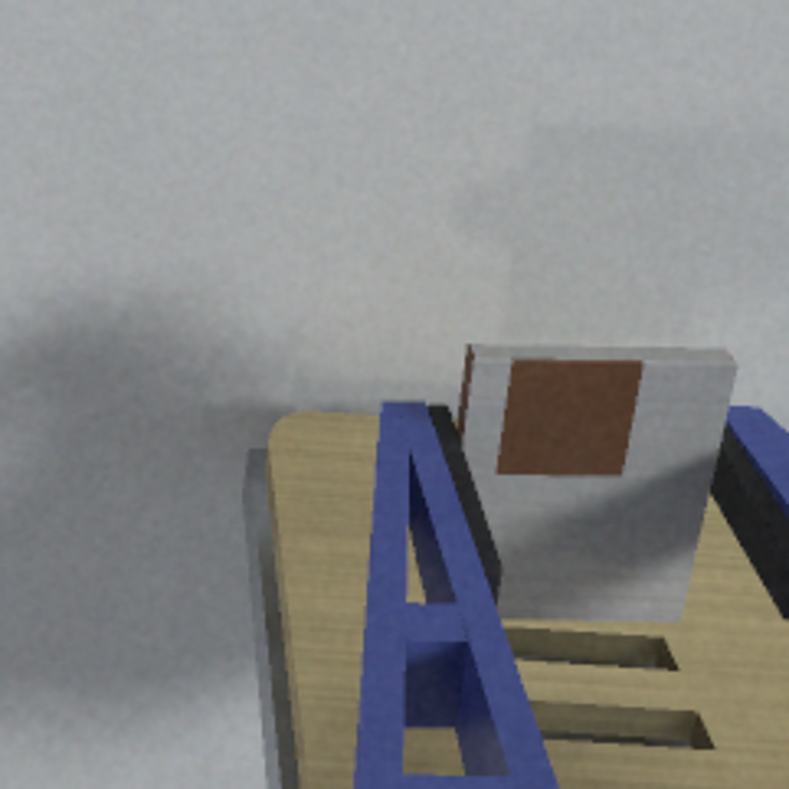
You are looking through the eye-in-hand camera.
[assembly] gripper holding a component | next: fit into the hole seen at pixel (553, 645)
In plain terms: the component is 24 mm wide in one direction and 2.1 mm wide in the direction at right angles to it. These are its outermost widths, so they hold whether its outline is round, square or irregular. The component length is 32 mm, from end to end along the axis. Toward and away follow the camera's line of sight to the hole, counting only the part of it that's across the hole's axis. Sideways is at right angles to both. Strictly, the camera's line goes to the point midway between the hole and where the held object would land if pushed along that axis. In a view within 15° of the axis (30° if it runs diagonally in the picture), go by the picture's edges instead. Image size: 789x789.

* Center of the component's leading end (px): [555, 612]
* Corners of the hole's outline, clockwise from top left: [430, 621], [663, 637], [679, 671], [439, 654]
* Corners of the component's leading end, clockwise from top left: [434, 600], [670, 603], [679, 624], [439, 620]
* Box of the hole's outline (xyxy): [430, 621, 679, 671]
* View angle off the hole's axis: 41.7°
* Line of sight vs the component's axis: 40.9°
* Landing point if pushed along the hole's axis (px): [539, 674]
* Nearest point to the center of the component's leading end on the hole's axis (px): [570, 584]
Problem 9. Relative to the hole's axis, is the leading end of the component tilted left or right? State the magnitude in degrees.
Right, 3.3°
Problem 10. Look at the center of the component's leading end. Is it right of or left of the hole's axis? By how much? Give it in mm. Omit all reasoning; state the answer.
Left, 0.6 mm
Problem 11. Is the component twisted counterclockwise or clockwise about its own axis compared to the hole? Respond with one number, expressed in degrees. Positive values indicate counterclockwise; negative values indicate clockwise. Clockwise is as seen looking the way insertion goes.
0.0
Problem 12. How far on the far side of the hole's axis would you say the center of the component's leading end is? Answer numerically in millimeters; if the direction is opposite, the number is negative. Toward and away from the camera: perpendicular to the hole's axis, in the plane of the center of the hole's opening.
-4.0
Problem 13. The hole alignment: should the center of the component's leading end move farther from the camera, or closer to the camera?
Farther
